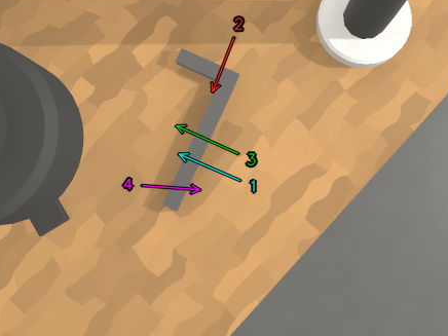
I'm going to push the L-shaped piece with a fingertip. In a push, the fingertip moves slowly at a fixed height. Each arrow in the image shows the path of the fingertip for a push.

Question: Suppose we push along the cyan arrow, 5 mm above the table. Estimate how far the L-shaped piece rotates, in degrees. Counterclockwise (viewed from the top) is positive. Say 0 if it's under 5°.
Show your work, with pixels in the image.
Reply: The push goes from [240, 180] to [179, 154].
In the image, it goes mostly left.
The center of mass is at [201, 120].
The push's line passes below the center of mass.
Pushing left, below the center of mass, turns it clockwise.
Answer: -19
